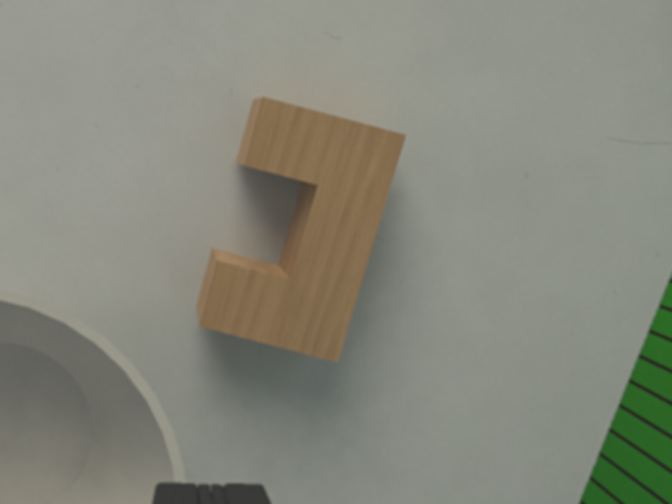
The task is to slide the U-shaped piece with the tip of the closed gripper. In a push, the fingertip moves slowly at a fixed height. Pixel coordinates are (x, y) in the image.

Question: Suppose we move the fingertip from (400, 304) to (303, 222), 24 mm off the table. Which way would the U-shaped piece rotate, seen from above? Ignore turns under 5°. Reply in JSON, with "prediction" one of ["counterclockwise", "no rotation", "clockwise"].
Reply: {"prediction": "no rotation"}
